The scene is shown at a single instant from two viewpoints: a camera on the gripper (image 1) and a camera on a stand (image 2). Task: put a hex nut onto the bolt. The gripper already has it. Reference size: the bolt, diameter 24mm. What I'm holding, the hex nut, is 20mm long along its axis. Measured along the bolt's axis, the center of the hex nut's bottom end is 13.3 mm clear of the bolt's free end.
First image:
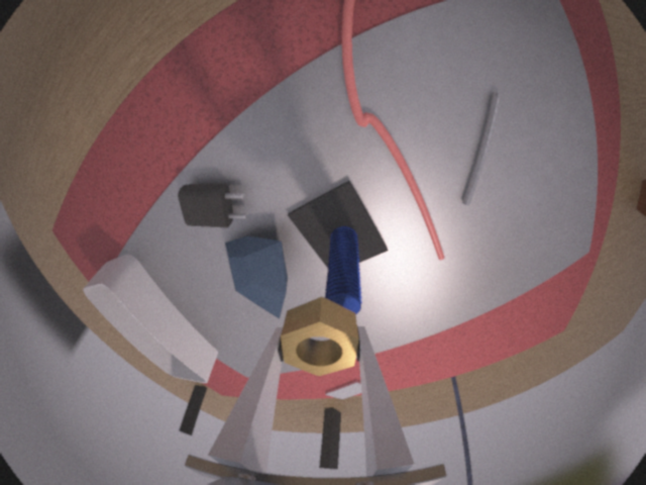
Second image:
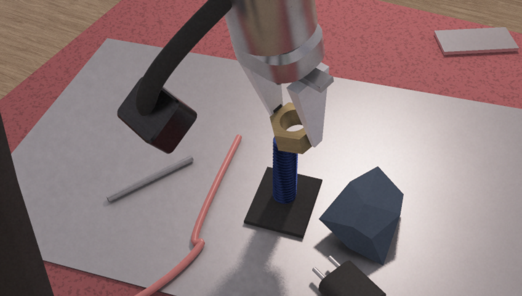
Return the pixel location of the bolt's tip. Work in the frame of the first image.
[342, 307]
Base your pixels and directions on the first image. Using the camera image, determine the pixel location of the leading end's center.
[320, 326]
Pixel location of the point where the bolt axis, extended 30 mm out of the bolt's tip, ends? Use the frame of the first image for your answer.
[341, 350]
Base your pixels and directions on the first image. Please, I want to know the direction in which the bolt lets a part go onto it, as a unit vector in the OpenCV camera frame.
[0.08, -0.57, 0.82]
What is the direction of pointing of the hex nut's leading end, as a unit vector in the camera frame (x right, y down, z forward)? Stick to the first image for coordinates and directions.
[0.03, -0.40, 0.92]
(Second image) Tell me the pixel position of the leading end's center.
[297, 135]
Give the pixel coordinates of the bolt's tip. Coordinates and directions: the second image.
[285, 139]
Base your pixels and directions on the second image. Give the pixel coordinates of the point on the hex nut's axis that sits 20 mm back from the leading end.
[293, 120]
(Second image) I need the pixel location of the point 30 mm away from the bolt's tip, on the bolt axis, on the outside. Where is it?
[286, 115]
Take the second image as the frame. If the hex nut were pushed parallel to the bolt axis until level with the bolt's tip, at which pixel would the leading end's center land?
[296, 146]
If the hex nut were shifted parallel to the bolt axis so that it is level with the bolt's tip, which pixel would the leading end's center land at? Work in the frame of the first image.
[322, 308]
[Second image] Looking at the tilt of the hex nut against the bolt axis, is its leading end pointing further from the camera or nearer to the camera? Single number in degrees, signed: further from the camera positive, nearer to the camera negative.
+6
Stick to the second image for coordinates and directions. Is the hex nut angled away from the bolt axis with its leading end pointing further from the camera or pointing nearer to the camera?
further
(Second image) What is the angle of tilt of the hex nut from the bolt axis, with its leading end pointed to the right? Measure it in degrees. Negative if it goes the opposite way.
+10
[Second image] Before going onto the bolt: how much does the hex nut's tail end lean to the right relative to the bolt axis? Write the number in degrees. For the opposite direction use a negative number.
-10
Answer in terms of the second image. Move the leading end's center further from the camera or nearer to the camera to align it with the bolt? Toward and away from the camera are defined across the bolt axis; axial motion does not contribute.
further
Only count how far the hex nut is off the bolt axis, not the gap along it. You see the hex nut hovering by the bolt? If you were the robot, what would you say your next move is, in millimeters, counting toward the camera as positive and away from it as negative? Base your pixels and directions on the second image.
-8 mm
